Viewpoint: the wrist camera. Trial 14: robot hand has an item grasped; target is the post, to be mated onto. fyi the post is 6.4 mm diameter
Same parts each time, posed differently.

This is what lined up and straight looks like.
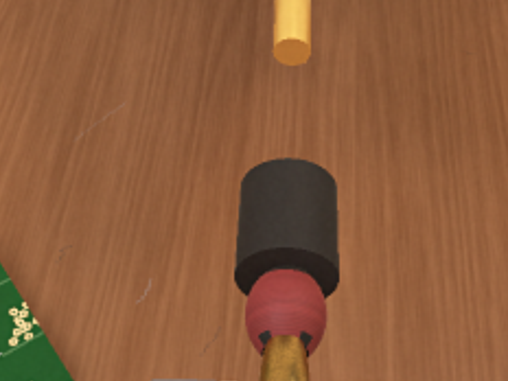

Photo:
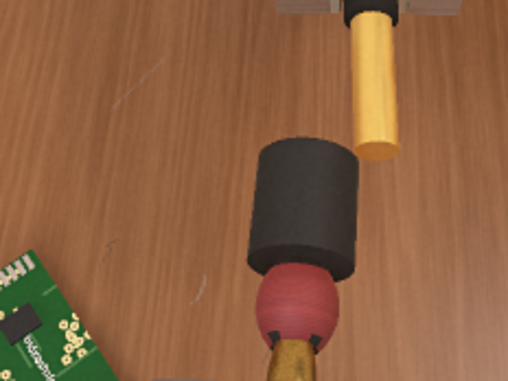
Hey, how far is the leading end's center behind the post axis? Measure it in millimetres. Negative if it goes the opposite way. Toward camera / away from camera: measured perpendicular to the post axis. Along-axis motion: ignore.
-1.1

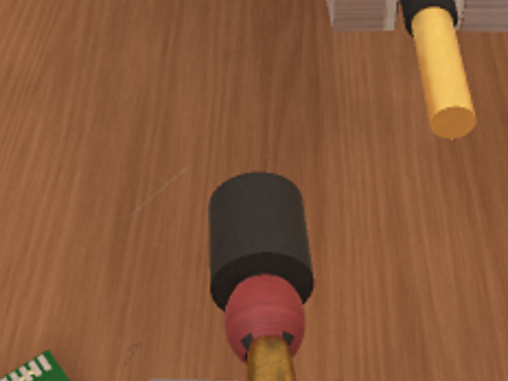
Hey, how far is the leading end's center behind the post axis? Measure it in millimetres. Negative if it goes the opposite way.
13.1

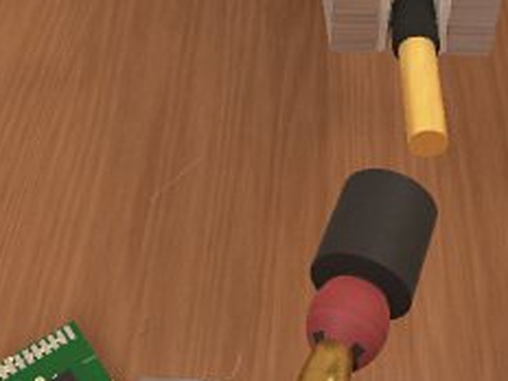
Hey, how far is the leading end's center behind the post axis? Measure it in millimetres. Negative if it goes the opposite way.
-5.5

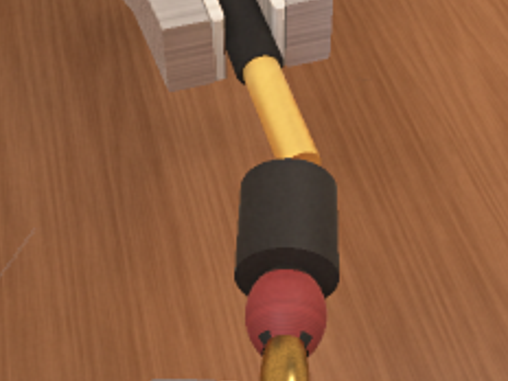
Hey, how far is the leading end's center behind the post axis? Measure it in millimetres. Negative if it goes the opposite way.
-2.2

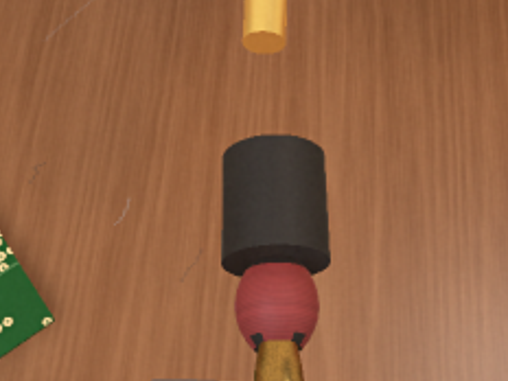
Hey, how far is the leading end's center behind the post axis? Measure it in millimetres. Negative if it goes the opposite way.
2.2

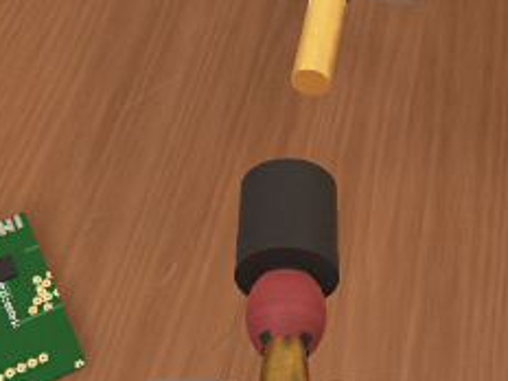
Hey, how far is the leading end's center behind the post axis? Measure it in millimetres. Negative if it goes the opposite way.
-0.1

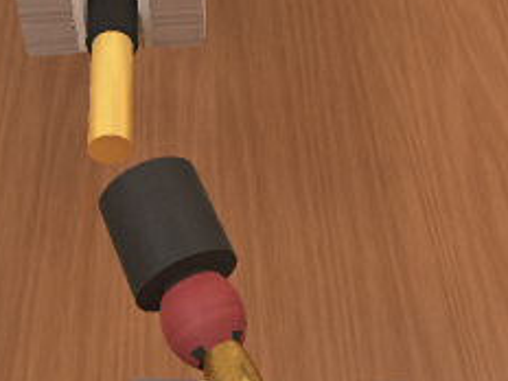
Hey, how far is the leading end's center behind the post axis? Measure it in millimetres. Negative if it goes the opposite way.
0.2
